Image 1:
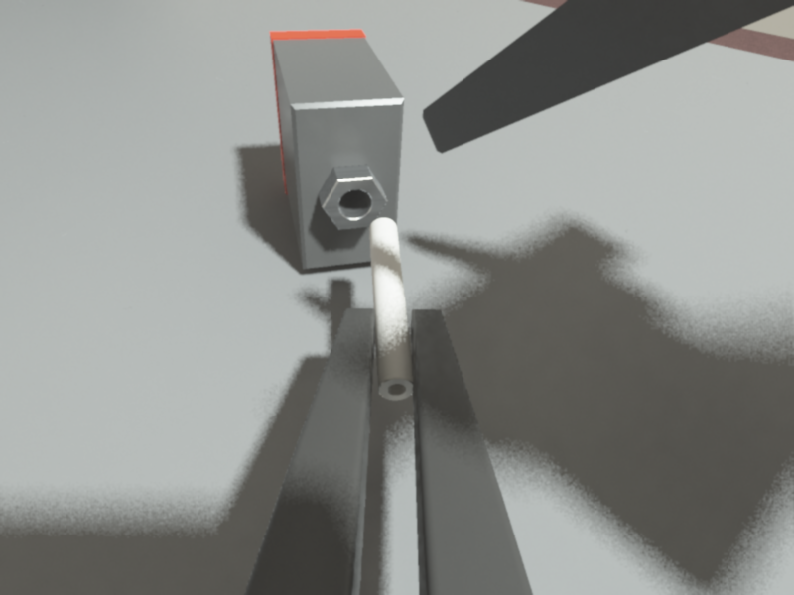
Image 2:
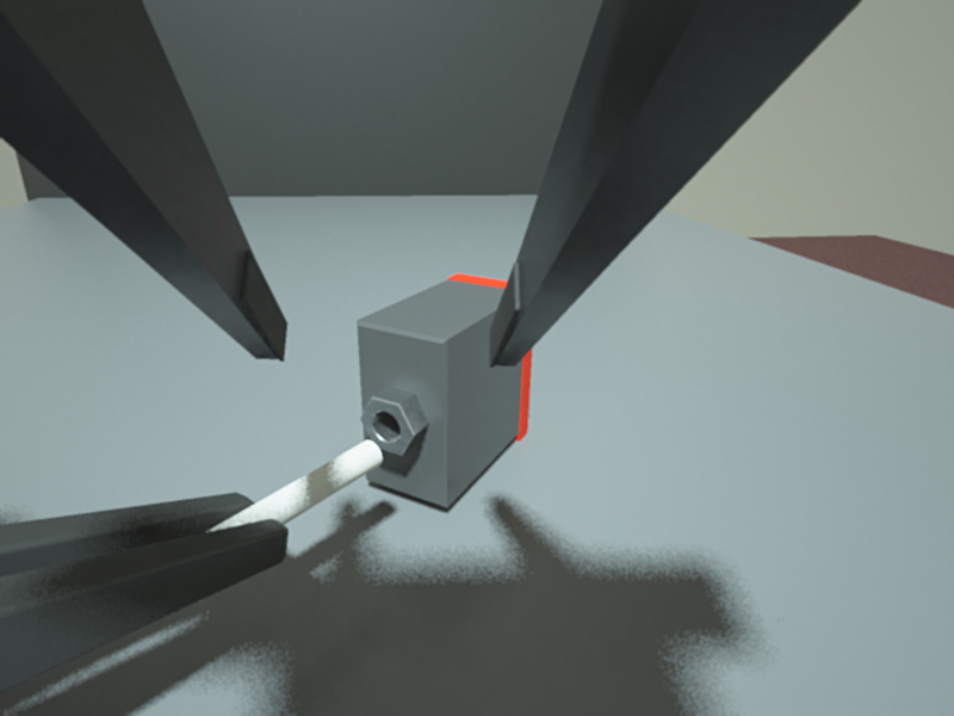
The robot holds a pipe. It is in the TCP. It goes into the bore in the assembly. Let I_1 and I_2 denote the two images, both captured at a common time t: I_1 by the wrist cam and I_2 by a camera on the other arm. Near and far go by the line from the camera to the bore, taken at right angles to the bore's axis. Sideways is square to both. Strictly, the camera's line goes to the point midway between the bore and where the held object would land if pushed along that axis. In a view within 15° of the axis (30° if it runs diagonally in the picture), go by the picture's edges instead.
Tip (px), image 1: (383, 229)
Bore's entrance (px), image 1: (355, 204)
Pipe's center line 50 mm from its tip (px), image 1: (395, 381)
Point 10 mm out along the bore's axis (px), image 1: (362, 224)
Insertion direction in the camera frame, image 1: [-0.24, -0.65, 0.72]
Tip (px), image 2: (372, 453)
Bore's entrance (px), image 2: (386, 427)
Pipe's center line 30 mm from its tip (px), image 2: (271, 513)
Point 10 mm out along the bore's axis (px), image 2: (363, 443)
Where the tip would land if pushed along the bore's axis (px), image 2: (400, 431)
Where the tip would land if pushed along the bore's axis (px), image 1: (372, 203)
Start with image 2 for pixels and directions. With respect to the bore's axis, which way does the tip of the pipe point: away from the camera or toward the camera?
Toward
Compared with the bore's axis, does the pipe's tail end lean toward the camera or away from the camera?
Away
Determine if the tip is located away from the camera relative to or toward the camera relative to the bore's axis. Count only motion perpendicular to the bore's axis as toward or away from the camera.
Toward
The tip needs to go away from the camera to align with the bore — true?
Yes
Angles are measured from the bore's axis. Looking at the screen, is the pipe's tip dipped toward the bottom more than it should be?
Yes
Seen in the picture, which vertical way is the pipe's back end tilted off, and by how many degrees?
Up, 5°
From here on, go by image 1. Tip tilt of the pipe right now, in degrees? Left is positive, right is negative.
-10°
